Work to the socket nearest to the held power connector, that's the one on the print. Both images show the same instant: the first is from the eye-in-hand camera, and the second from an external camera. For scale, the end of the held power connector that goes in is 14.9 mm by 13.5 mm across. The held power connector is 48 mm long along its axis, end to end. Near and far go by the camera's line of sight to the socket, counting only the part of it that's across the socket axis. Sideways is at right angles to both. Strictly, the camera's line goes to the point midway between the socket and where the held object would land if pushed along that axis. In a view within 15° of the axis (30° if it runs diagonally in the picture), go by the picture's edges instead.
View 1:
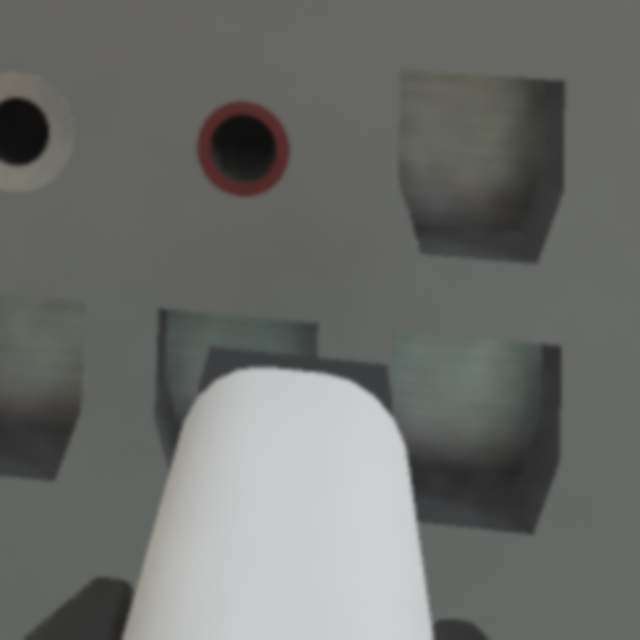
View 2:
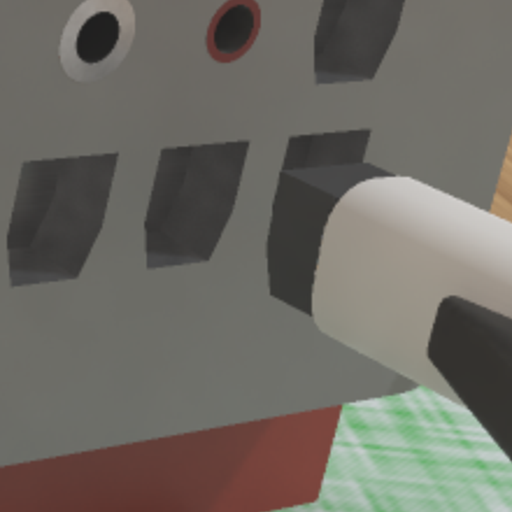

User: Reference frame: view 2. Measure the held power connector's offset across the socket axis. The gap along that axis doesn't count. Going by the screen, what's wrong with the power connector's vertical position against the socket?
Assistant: It's high

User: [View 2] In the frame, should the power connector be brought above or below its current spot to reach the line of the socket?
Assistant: Below

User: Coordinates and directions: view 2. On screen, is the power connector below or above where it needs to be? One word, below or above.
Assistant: above

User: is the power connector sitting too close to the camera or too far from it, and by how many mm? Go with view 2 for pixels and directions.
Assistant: too far from the camera, 3.4 mm

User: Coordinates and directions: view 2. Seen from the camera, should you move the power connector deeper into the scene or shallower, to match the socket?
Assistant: Shallower

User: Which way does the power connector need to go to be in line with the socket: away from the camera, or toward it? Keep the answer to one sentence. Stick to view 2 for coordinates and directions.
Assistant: It needs to go toward the camera.

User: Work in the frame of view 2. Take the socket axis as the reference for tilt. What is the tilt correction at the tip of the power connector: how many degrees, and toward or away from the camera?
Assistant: 3° toward the camera

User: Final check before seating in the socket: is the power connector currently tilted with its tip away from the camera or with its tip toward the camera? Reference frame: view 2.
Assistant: It is tilted with its tip 3° away from the camera.

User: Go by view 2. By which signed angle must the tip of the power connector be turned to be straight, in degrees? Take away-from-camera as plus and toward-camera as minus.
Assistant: -3°

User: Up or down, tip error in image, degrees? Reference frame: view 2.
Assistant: Down 3°
